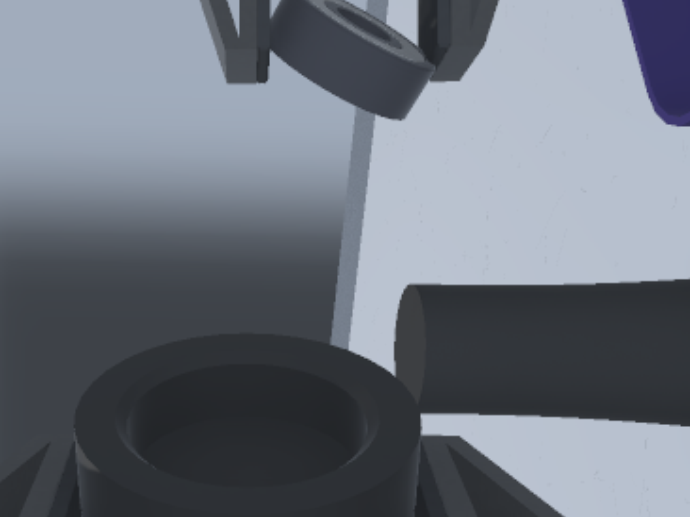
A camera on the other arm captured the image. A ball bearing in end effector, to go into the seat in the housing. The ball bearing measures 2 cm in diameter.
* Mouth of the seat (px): (246, 411)
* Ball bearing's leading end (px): (334, 74)
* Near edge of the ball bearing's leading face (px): (336, 96)
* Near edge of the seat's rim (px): (240, 480)
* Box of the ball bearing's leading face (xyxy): [262, 31, 406, 120]
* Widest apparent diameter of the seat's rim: 241 px
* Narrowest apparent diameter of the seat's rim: 125 px
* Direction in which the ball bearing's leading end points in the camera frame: [-0.46, 0.77, 0.44]
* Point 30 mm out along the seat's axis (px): (246, 62)
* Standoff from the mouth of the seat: 15.9 mm
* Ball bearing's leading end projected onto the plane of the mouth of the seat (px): (330, 199)
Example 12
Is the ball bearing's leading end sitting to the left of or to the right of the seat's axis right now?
Right
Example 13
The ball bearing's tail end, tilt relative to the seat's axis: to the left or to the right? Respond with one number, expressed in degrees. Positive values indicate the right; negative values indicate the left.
29
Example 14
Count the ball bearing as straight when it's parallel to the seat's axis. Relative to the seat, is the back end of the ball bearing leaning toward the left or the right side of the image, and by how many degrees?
Toward the right side, 29 degrees
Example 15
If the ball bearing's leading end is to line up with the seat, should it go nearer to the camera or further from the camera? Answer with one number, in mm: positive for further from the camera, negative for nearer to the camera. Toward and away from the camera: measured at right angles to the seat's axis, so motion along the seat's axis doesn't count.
-52.5
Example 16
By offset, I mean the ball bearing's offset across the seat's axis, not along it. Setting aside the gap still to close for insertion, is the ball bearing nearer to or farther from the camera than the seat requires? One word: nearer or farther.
farther
